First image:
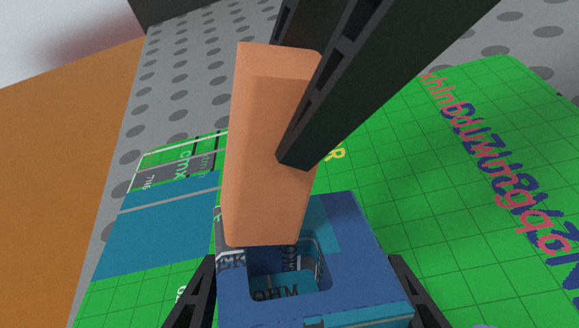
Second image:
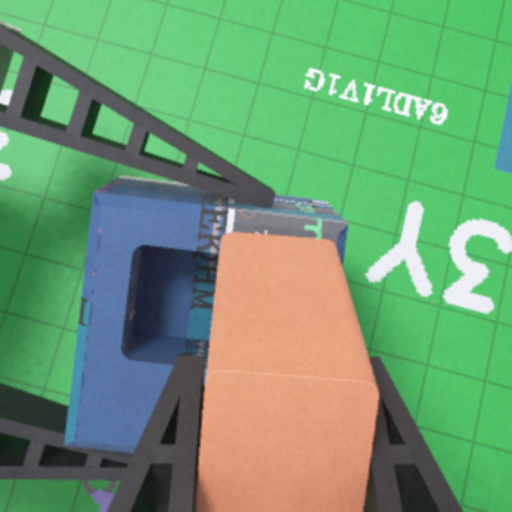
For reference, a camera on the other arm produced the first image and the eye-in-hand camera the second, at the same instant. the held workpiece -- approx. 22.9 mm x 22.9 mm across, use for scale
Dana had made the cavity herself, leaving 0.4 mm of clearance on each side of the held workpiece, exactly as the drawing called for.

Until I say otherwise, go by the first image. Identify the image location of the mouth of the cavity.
[285, 262]
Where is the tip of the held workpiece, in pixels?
[257, 219]
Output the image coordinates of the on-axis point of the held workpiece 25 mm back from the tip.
[269, 157]
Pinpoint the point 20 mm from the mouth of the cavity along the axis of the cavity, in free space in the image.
[285, 213]
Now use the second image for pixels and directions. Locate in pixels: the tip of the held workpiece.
[274, 289]
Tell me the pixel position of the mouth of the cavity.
[185, 308]
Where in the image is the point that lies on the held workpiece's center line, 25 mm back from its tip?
[278, 349]
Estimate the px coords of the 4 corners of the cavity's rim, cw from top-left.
[133, 243], [251, 257], [236, 372], [119, 359]
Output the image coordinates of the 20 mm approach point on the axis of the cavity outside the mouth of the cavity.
[179, 336]
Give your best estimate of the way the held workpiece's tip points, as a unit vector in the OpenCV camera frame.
[0.00, -0.24, 0.97]
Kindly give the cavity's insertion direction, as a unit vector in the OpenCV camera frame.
[-0.03, -0.06, 1.00]
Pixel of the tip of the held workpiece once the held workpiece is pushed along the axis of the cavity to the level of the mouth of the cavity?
[273, 287]
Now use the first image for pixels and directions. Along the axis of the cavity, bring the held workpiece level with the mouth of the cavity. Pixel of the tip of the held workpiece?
[257, 224]
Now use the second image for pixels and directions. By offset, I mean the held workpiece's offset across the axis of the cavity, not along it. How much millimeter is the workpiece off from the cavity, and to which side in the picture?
17.8 mm to the right
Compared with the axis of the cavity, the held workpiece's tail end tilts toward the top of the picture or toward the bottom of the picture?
down
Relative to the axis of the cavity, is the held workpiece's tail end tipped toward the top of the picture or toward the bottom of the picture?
down
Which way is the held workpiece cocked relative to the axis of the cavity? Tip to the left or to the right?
right
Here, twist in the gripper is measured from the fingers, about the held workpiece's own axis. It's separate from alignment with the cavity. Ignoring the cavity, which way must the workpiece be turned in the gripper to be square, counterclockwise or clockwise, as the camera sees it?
It must be turned counterclockwise in the gripper.
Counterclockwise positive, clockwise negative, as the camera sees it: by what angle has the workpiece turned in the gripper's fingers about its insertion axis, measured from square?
-4.7°
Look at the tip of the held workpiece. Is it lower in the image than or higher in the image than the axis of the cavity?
higher
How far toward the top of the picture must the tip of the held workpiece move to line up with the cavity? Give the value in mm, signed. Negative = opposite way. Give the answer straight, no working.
-4.2
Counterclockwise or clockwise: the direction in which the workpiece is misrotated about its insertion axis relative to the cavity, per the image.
counterclockwise
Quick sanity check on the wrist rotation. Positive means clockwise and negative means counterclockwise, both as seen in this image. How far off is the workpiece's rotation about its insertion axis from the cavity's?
-2.4°
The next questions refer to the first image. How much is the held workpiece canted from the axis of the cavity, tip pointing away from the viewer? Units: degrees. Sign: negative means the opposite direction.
-1.1
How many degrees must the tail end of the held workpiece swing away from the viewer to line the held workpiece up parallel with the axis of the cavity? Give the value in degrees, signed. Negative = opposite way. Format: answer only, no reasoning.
-1.1
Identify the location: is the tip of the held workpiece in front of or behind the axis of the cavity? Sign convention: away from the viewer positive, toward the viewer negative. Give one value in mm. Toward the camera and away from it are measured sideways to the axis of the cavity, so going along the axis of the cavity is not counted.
+16.2
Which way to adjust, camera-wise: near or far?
Near.
